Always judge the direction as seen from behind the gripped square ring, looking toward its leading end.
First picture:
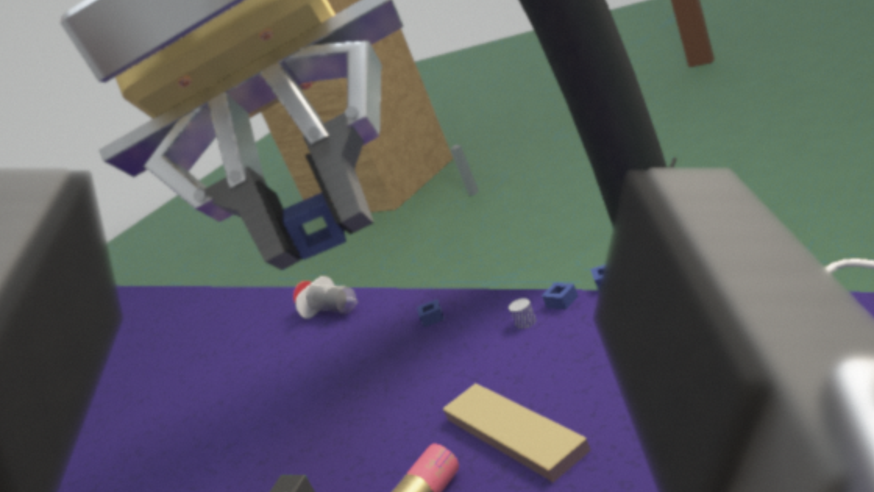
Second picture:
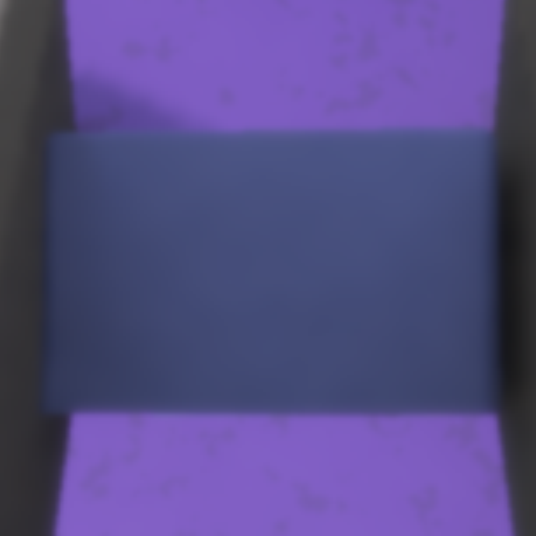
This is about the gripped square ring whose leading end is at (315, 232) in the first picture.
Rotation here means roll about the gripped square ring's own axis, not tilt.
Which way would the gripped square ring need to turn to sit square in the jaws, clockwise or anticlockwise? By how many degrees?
clockwise, 5°
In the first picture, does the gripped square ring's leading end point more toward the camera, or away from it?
toward
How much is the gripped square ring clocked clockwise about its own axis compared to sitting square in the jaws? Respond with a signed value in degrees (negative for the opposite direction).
-5
